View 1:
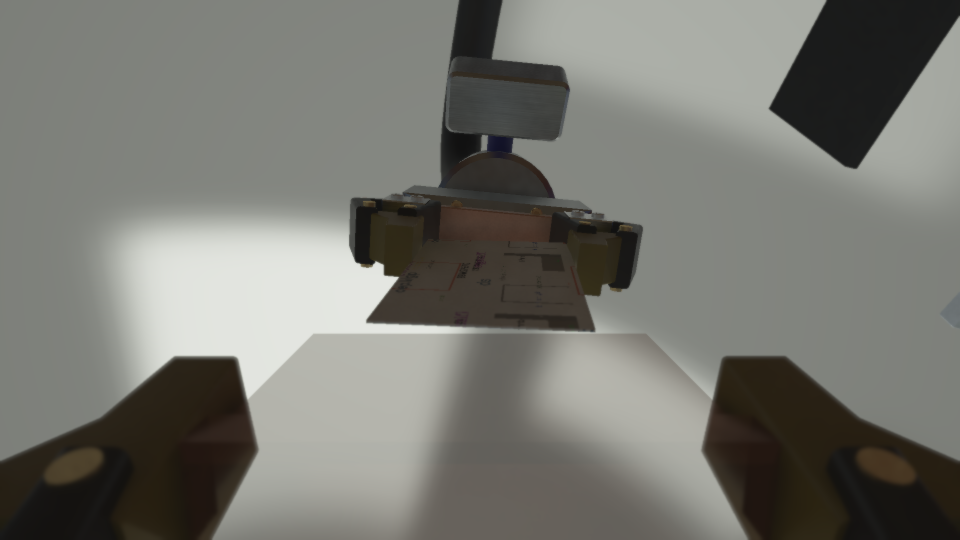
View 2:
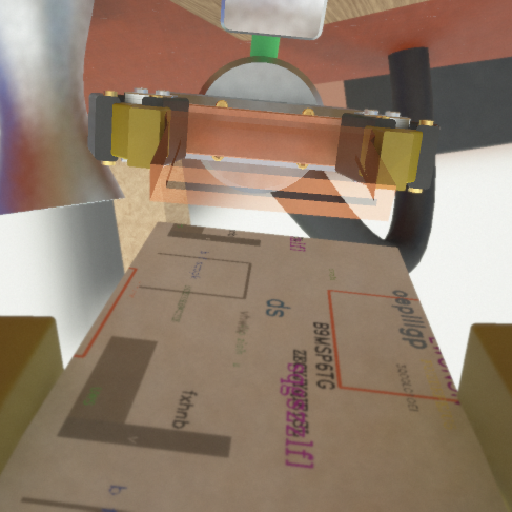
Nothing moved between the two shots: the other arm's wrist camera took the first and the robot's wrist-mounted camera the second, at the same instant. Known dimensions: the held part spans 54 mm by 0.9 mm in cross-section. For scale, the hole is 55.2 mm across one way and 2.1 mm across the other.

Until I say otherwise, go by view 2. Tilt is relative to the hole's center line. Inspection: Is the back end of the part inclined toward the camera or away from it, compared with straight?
The back end is inclined 6° toward the camera.
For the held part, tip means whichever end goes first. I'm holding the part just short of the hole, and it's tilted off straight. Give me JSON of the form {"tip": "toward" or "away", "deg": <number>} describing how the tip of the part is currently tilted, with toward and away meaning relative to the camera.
{"tip": "away", "deg": 6}
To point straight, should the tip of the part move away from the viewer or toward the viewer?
toward
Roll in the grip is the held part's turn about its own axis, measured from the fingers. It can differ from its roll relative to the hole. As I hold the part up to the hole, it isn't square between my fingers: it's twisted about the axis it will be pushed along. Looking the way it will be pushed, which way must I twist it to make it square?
Counterclockwise
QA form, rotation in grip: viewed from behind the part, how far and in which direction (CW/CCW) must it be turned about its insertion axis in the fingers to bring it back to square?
5° CCW
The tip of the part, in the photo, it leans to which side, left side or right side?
right
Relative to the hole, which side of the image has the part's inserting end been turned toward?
Right
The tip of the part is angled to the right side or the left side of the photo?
It is angled to the right side.
